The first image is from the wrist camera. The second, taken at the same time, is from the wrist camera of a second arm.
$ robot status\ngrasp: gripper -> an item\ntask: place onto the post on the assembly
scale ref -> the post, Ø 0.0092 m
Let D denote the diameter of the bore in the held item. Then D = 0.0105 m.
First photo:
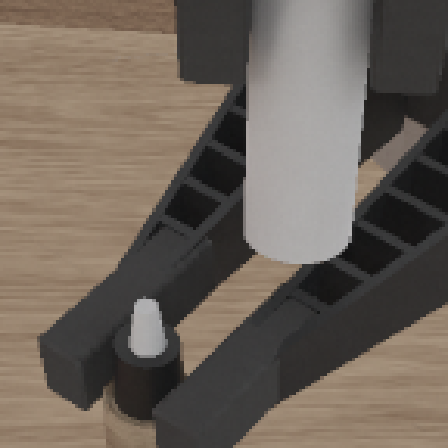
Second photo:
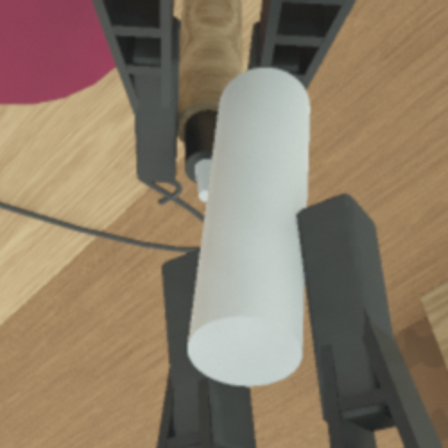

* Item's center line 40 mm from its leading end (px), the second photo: (247,318)
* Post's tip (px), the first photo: (145,306)
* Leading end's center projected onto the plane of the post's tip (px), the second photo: (264,100)
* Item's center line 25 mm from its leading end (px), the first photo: (309,41)
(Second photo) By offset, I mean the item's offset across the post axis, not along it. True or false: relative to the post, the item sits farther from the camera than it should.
False
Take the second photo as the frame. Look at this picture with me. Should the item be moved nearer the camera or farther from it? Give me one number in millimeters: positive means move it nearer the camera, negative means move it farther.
-19.6 mm
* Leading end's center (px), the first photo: (297,233)
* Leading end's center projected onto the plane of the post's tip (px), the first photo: (296,243)
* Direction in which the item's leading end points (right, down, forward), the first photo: [-0.05, 0.66, 0.75]
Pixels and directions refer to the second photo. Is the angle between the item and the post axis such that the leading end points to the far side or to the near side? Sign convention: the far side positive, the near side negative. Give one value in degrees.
5
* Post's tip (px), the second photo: (207,196)
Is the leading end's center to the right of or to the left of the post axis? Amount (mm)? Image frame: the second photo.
Right, 9.0 mm
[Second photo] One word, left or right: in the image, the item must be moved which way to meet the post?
left
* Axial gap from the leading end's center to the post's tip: 1.6 mm
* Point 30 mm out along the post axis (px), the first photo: (136,88)
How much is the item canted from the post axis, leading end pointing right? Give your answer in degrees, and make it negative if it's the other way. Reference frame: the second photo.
4
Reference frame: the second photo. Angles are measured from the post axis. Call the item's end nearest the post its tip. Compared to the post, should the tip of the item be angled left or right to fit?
Left.
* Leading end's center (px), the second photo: (264,108)
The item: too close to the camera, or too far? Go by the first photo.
Too far
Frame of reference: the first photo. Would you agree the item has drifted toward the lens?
No
